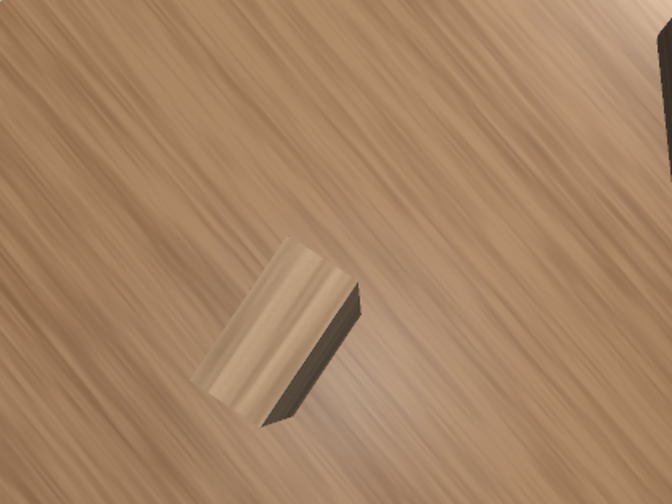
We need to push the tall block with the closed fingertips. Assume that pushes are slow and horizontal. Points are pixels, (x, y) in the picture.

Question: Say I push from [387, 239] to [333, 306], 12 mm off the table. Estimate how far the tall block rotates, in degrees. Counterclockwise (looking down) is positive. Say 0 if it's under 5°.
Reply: 0
